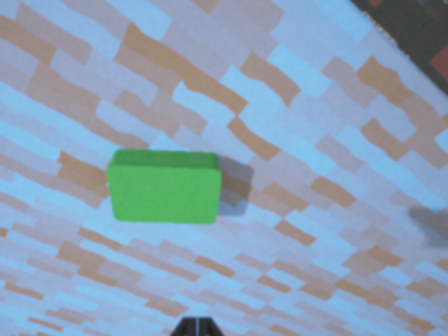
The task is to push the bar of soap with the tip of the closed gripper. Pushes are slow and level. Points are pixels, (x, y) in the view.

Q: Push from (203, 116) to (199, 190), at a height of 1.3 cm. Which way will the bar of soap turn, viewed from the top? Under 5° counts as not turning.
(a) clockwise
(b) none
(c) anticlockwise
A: a
